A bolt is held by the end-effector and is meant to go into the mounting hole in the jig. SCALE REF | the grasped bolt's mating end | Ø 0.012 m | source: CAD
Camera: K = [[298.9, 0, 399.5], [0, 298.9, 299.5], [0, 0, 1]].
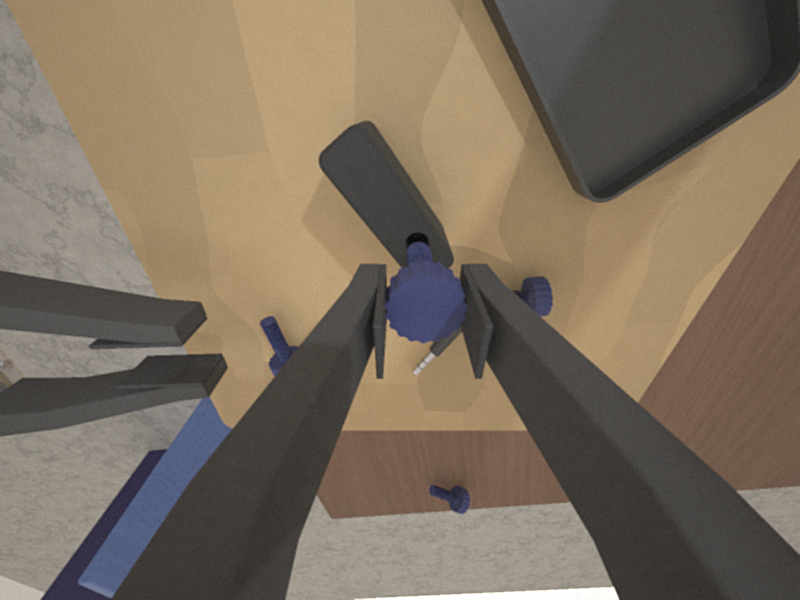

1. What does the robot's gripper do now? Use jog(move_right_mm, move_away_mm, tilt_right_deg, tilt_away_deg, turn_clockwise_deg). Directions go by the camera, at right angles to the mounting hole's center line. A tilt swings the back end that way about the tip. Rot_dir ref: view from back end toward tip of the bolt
jog(0.0, -0.5, 0, 0, 0)
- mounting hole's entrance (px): (417, 244)
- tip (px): (418, 253)
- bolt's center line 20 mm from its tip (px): (420, 272)
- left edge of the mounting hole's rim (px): (404, 246)
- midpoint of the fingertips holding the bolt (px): (422, 287)
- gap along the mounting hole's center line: 10.2 mm
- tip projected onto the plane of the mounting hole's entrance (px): (417, 245)
